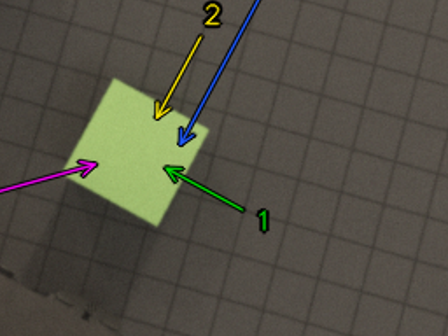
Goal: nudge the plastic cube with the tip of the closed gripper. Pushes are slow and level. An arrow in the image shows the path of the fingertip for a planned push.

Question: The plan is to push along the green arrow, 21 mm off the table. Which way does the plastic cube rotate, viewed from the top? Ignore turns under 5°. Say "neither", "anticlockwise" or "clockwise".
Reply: neither
